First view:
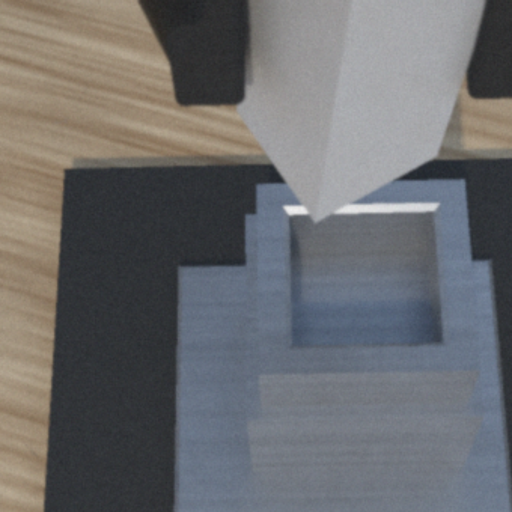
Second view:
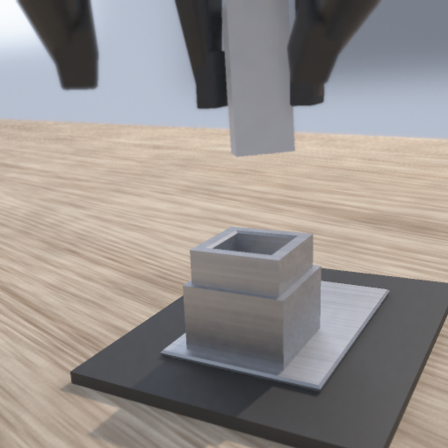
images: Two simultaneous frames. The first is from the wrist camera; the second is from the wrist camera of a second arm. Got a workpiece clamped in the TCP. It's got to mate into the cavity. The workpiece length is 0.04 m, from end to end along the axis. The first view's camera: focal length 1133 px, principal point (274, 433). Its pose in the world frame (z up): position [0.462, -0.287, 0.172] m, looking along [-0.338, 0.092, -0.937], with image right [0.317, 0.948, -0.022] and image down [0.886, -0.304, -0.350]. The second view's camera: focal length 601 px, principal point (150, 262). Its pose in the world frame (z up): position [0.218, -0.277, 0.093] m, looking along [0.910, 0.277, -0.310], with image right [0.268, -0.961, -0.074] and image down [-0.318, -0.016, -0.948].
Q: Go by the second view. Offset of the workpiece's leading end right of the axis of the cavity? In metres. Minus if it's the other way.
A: 0.0031
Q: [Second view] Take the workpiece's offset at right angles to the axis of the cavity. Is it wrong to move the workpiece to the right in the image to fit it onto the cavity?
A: Yes
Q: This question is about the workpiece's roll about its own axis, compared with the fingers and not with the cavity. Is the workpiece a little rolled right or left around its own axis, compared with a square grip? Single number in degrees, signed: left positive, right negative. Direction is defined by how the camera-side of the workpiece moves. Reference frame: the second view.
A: -31
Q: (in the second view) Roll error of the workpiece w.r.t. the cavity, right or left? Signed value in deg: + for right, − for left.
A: 32
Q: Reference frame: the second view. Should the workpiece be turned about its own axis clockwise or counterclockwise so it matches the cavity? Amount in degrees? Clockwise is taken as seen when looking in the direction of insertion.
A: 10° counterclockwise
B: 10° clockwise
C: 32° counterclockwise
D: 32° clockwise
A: D
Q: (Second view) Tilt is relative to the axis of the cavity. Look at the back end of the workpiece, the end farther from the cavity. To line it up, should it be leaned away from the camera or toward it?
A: Toward it
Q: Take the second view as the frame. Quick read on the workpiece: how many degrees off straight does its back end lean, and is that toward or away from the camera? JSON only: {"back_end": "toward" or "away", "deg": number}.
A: {"back_end": "away", "deg": 4}
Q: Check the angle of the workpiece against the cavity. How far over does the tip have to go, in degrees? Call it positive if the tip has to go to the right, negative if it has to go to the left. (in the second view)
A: -2°
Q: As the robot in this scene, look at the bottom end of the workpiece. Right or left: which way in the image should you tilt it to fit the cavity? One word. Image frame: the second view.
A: left
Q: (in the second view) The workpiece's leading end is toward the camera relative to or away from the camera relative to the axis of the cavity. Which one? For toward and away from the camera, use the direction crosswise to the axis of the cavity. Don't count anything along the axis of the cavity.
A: Toward
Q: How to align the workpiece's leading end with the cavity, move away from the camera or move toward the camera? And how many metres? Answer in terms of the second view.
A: Away, 0.0040 m
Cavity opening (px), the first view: (364, 274)
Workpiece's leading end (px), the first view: (336, 133)
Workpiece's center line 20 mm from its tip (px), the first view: (357, 14)
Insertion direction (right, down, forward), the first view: [0.02, 0.35, 0.94]
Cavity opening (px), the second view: (252, 241)
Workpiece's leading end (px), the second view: (261, 152)
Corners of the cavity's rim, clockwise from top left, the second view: (209, 247), (237, 230), (294, 236), (270, 254)
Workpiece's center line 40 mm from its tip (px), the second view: (253, 3)
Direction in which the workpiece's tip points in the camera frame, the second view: [0.10, 0.97, 0.23]
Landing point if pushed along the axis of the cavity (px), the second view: (263, 245)
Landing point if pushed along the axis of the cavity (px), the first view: (330, 259)
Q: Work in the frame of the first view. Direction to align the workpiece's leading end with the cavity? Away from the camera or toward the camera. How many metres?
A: Toward, 0.0019 m
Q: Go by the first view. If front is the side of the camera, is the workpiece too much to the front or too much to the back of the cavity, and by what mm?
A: Too much to the back, 1.9 mm.
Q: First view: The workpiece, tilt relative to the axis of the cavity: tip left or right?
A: Left
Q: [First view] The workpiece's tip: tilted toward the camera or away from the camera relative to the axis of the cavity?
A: Away
